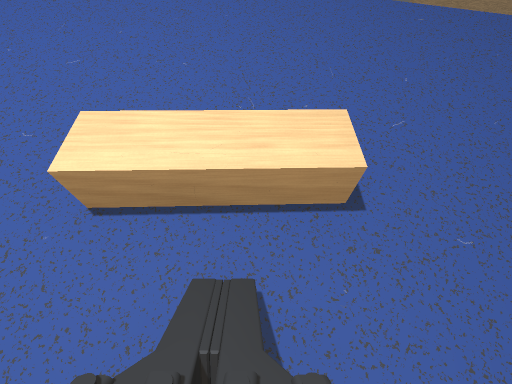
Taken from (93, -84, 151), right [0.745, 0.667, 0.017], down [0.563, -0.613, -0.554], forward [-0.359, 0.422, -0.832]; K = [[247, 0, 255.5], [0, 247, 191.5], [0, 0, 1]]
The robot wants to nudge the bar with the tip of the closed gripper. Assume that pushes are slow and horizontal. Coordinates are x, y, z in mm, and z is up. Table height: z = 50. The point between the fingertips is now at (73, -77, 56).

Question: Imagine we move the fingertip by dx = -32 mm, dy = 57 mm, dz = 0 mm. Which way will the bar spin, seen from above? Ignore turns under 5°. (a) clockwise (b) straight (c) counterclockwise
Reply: c

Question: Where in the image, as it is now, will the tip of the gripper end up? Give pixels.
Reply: (260, 161)

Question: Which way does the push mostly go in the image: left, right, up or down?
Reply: up

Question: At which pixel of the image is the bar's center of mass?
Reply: (217, 158)
